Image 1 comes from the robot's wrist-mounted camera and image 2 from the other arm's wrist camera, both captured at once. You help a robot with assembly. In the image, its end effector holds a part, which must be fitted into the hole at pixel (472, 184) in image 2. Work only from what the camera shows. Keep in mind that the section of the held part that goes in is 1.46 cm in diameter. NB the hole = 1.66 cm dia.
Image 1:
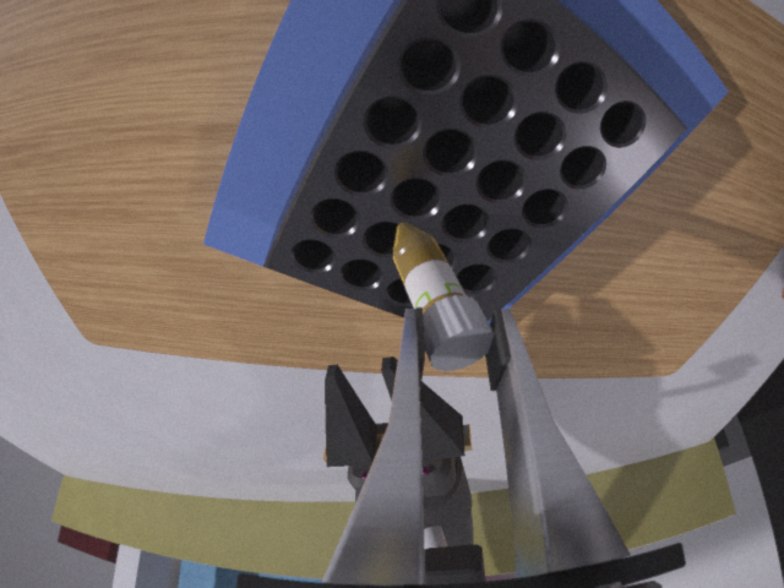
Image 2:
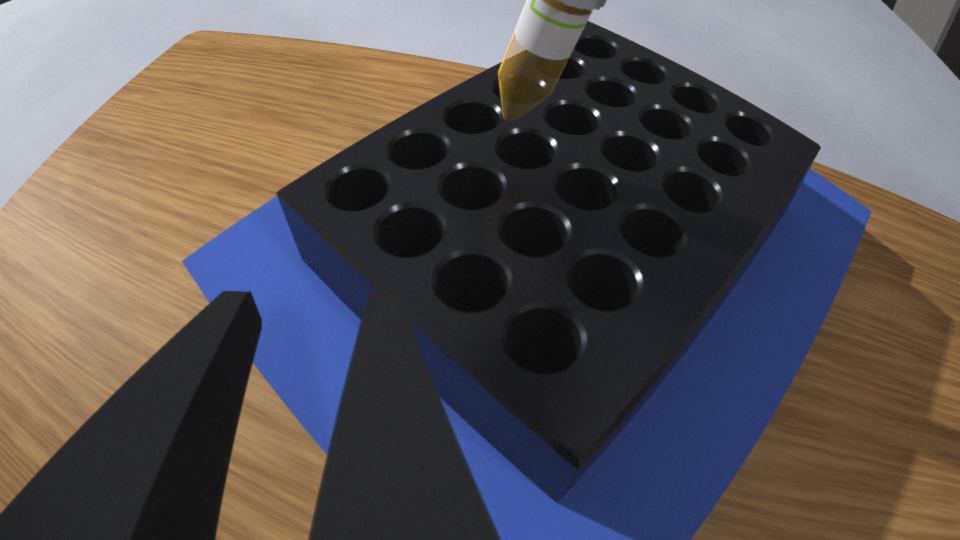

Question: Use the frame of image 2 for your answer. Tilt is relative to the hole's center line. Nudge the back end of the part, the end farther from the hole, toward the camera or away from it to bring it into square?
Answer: Away from it
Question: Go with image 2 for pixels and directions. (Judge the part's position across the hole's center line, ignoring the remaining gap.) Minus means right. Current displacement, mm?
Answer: -9 mm
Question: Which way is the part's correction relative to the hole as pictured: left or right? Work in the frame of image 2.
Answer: Left
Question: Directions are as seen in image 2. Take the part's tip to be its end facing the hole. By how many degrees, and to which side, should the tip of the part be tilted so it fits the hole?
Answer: 15.8° to the right
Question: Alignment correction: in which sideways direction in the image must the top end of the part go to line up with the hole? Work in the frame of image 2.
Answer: Left
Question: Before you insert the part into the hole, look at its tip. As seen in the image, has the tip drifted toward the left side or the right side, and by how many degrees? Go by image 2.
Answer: The left side, 15.8 degrees
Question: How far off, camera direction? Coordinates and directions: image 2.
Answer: 14 mm too far from the camera.
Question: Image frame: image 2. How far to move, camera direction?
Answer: 14 mm toward the camera.
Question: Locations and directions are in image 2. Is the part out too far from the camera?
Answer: Yes
